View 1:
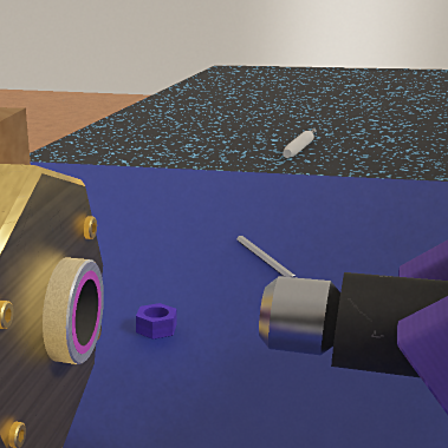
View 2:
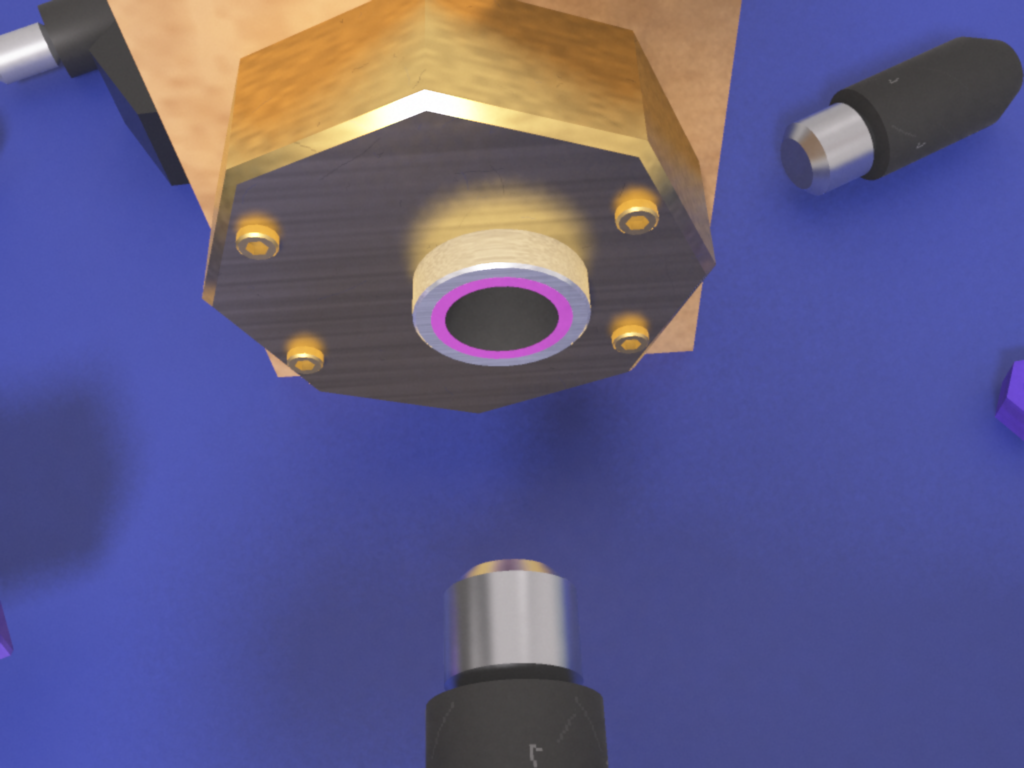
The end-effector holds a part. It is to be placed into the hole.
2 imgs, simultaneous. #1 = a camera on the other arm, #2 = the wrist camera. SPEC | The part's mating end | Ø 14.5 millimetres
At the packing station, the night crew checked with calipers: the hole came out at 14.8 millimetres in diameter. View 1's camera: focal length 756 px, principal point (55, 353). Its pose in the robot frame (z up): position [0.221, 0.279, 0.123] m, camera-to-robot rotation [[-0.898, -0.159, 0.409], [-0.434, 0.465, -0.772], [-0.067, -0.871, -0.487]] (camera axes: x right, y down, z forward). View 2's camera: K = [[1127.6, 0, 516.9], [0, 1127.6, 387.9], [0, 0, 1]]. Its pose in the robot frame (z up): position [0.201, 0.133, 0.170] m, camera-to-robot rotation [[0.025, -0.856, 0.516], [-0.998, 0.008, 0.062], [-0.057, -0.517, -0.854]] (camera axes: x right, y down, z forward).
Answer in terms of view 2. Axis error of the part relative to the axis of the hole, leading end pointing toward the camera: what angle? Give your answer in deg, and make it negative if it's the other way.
0
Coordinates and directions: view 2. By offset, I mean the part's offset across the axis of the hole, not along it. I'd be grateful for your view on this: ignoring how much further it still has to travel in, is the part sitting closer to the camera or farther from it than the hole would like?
closer
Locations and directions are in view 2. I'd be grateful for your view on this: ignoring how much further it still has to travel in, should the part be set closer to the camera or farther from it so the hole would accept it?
farther
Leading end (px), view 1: (263, 311)
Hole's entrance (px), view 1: (87, 312)
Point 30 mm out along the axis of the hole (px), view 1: (224, 328)
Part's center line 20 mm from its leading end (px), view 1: (371, 323)
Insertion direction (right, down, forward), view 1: [-0.92, -0.13, 0.36]
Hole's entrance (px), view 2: (501, 320)
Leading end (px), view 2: (509, 577)
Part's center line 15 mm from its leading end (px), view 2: (515, 715)
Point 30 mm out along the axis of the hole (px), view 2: (510, 532)
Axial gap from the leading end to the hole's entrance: 37.4 mm
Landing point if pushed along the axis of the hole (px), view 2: (499, 298)
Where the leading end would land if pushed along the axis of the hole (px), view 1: (85, 292)
